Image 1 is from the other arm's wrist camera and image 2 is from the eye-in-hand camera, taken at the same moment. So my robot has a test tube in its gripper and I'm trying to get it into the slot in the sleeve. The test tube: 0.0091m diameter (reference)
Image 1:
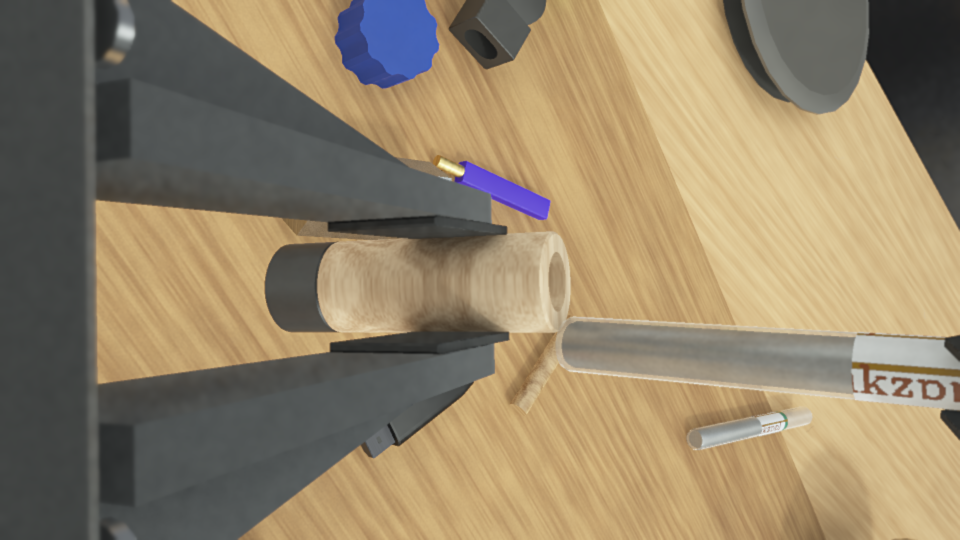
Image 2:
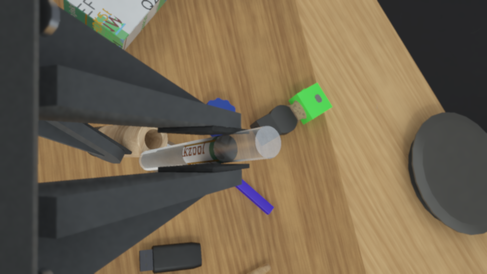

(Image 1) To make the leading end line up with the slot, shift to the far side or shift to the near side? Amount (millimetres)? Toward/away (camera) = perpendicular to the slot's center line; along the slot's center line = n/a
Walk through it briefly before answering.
Image 1: leading end at [567, 343], slot at [557, 281]
Image 2: leading end at [147, 160], slot at [153, 139]
Let g be the gap along the axis, d the offset away from image 1's camera, and s the offset downward in image 1
s ≈ 10.3 mm
In image 1 it looks 1.5 mm out along the axis: 0.96 g + 0.29 d - 0.01 s = 1.5
In image 2 it looks 9.5 mm across the axis (down is positive): 0.57 d + 0.82 s = 9.5
Solving: g = 1.1 mm, d = 1.8 mm
Answer: near side, 1.8 mm
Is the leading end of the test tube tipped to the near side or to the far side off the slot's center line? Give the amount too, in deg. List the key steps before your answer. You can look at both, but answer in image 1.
If it were straight, the test tube would be seen about 74° from end-on
It's seen about 61° from end-on
Its tail end leans 74 - 61 = 13° to the near side, so its leading end points to the far side
Answer: far side, 13°
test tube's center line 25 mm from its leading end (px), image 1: [714, 354]
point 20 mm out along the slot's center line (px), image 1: [679, 278]
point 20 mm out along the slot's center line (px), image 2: [180, 138]
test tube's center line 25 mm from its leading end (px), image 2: [170, 157]
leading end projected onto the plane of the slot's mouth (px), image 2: [146, 160]
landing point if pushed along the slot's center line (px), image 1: [561, 343]
